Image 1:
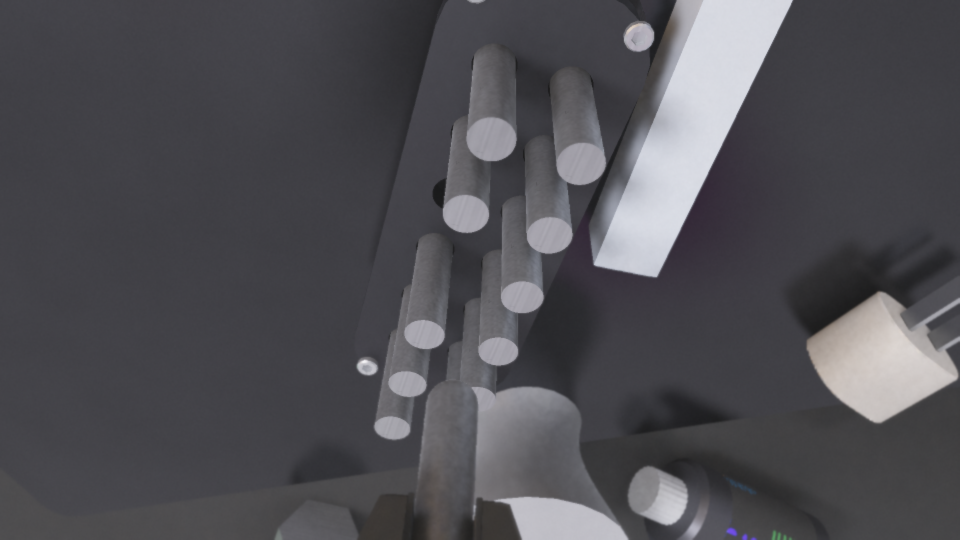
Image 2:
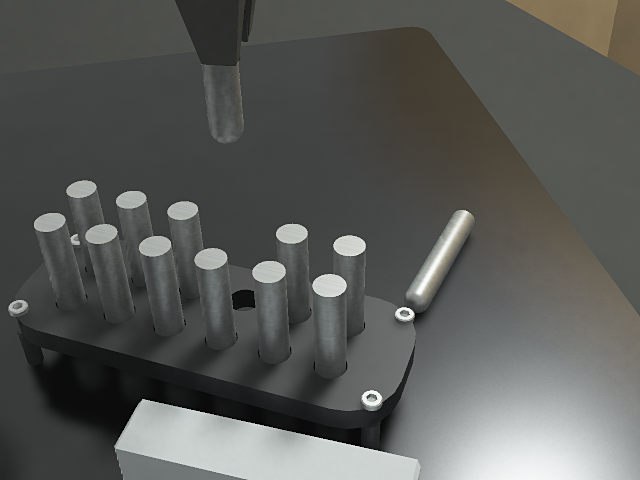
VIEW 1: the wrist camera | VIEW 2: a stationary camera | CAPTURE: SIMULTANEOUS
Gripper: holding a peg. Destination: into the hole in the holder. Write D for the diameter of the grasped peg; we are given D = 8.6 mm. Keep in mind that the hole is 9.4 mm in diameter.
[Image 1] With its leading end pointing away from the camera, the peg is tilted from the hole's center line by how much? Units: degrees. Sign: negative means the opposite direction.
0

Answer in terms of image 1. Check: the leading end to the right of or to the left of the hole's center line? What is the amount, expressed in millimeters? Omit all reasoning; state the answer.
Right, 3.7 mm

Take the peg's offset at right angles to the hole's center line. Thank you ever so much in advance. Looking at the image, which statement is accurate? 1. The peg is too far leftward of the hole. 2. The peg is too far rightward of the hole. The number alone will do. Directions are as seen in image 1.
2

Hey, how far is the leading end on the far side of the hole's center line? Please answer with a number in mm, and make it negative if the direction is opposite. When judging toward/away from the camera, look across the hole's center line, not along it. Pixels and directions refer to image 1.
-1.0

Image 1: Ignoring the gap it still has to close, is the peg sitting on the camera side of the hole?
Yes
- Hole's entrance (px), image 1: [452, 194]
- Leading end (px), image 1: [453, 386]
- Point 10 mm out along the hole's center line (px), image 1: [449, 220]
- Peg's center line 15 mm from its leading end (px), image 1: [448, 460]
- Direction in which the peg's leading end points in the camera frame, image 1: [0.03, -0.64, 0.77]
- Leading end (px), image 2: [227, 140]
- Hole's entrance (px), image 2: [244, 300]
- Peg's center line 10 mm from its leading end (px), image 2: [224, 105]
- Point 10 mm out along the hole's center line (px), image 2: [241, 275]
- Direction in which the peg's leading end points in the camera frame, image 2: [0.02, 0.77, 0.64]
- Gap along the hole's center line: 58.6 mm
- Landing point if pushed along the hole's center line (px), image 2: [244, 309]
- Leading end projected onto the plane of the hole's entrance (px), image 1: [469, 192]
